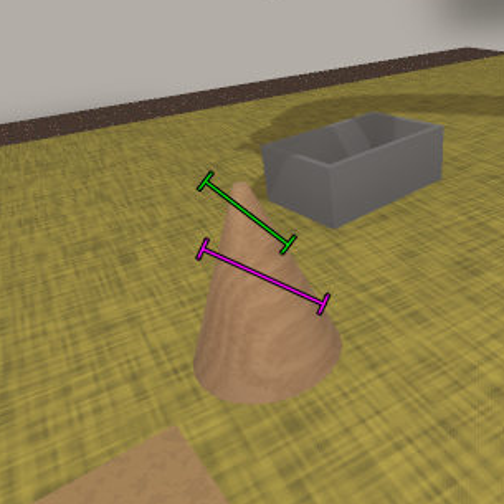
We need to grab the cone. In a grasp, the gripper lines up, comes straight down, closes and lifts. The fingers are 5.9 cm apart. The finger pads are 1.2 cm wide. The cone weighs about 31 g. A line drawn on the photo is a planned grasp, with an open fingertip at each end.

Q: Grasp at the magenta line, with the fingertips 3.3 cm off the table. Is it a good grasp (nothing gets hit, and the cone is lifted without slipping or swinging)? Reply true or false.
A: true
